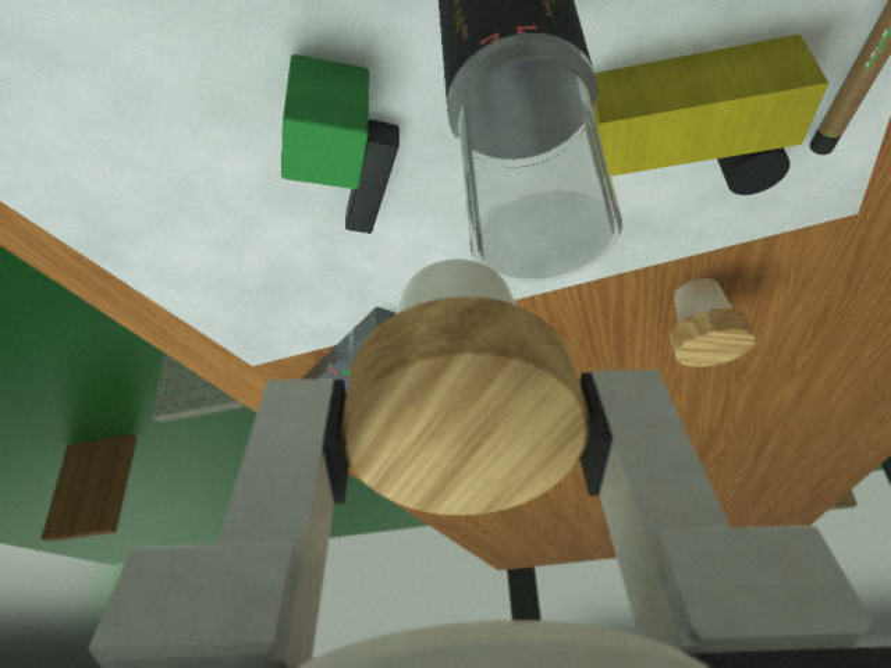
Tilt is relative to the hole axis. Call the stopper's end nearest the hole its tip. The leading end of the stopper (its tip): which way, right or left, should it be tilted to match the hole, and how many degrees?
Right, 2.0°
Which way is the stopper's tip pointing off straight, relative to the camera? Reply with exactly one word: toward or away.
away
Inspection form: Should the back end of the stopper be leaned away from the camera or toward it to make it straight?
The back end should be leaned 21.2° away from the camera.
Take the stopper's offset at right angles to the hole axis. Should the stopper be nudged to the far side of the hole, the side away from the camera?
No
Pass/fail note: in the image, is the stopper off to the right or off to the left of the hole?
Off to the left
